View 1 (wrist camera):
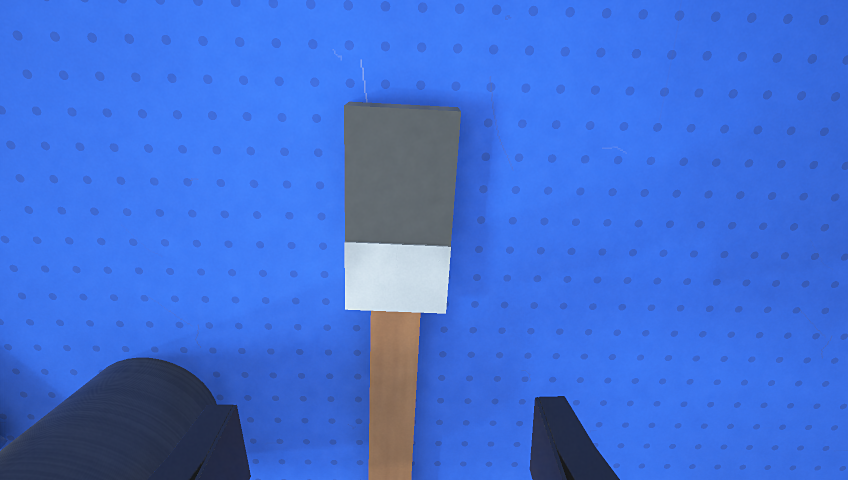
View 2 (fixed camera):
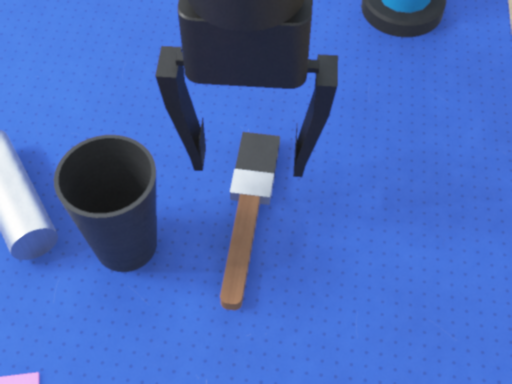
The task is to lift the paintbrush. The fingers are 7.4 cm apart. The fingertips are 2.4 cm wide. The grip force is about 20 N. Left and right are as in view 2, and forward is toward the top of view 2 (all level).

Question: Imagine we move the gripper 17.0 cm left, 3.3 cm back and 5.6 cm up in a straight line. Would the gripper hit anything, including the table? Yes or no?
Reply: Yes
